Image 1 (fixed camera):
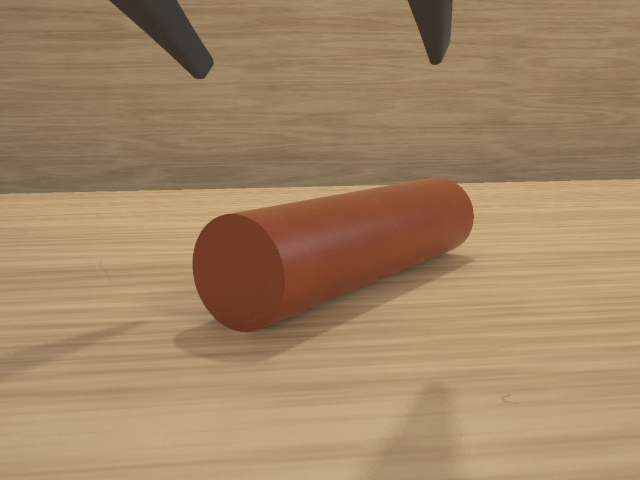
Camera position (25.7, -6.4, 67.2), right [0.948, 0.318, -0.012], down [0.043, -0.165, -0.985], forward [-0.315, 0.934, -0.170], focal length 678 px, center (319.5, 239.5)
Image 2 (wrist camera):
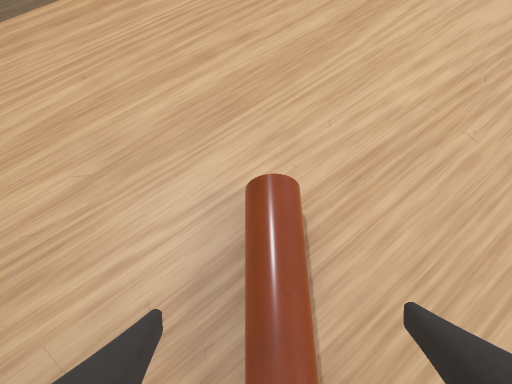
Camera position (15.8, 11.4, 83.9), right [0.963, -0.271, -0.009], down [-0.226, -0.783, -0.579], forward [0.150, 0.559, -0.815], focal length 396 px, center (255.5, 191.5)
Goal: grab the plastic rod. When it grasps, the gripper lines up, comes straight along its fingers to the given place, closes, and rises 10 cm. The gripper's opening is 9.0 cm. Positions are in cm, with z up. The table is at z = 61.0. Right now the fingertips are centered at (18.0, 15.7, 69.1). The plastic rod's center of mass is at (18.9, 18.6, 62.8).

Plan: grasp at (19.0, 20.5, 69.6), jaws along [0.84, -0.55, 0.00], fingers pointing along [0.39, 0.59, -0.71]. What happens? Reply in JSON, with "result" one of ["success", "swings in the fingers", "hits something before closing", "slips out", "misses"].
{"result": "misses"}
